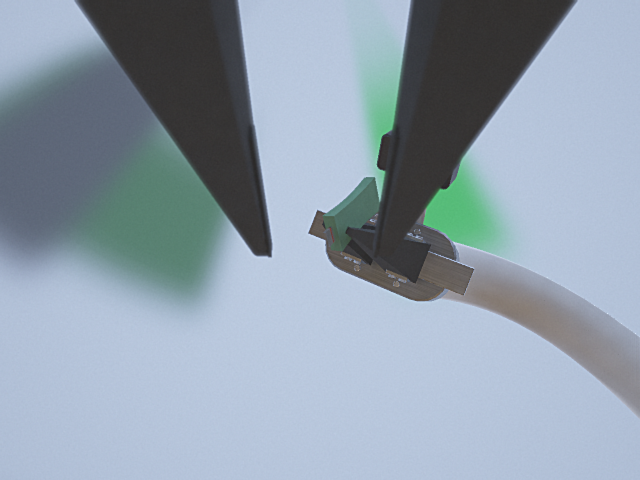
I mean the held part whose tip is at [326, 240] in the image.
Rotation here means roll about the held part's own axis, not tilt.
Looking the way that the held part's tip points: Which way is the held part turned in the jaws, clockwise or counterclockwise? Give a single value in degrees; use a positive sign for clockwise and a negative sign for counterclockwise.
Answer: 19
